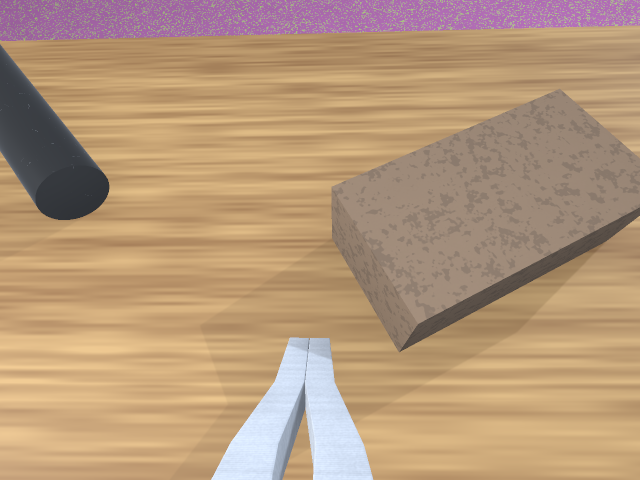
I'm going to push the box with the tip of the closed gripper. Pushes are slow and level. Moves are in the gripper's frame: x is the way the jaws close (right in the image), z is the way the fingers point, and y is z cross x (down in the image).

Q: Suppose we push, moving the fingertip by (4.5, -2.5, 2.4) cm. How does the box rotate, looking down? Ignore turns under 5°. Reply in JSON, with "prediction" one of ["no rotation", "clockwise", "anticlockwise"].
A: {"prediction": "no rotation"}

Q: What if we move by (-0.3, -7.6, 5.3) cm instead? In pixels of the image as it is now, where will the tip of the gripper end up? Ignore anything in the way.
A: (306, 155)

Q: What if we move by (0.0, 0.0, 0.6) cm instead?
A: (310, 342)

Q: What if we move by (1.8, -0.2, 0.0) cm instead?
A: (354, 346)
